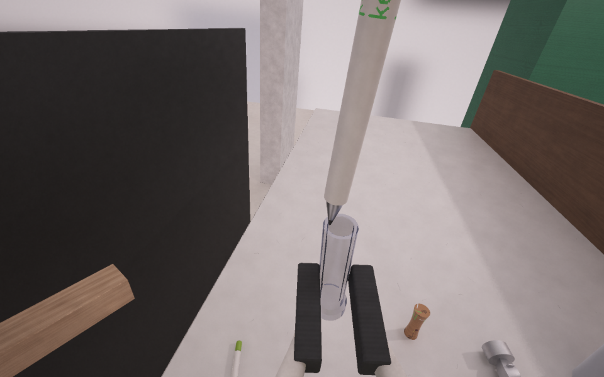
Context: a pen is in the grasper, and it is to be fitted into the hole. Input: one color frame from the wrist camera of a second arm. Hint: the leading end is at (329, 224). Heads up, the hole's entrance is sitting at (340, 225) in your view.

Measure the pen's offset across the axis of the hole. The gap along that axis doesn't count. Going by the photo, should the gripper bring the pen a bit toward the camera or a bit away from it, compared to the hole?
A bit away from the camera, 2.0 mm.

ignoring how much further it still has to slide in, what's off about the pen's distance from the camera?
it's too close

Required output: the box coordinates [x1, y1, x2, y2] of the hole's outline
[327, 216, 354, 235]

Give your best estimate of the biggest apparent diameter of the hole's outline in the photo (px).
27

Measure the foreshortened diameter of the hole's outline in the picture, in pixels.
19

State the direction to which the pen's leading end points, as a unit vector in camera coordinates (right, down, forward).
[-0.10, 0.78, 0.62]

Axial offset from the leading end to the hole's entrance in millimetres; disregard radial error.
1.9 mm

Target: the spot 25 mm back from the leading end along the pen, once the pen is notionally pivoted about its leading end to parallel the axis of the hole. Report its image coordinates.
(337, 158)

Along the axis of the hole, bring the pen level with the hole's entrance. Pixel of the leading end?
(329, 228)
